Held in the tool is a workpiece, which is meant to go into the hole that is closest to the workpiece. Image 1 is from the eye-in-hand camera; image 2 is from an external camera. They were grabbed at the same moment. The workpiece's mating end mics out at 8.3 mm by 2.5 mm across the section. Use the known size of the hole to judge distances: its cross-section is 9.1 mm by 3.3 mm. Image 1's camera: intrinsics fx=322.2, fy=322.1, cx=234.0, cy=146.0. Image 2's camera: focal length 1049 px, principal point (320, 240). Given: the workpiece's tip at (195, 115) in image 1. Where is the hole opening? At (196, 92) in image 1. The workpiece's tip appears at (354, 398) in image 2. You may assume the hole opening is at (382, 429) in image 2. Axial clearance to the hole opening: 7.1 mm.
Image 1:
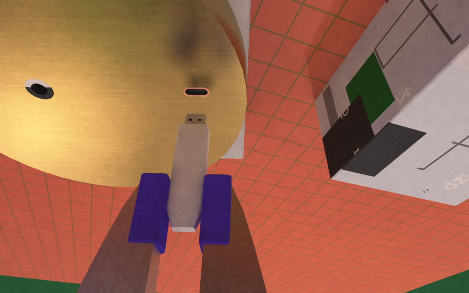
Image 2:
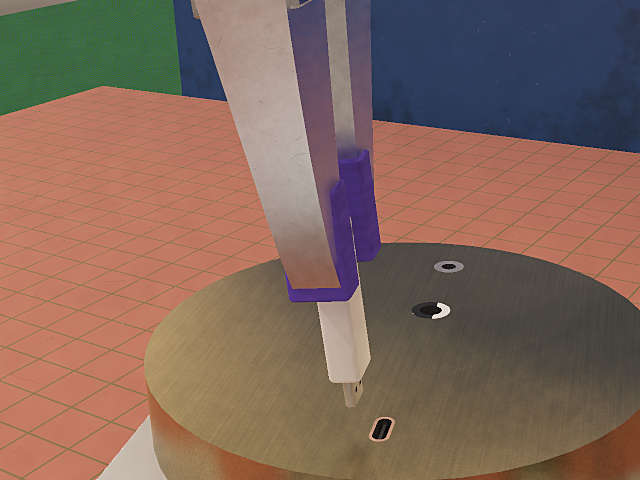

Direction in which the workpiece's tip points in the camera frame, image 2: [0.14, 0.93, 0.33]
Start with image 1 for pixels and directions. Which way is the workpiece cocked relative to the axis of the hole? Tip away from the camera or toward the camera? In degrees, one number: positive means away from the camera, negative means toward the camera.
-5.6
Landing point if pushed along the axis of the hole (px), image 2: (355, 426)
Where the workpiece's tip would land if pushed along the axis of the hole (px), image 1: (197, 103)
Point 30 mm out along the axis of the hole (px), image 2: (378, 308)
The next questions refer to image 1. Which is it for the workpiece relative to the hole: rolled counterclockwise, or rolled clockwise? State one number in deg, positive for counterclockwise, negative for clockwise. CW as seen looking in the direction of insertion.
0.0
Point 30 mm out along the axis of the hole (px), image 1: (188, 150)
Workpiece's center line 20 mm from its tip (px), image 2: (342, 317)
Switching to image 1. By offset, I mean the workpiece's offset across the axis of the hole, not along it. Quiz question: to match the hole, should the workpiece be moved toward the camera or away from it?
Toward it
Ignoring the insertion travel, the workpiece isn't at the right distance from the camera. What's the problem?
It's too far from the camera.
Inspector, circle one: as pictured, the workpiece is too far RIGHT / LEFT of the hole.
Right
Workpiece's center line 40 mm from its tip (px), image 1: (185, 208)
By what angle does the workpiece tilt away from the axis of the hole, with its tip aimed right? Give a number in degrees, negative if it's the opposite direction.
-0.9
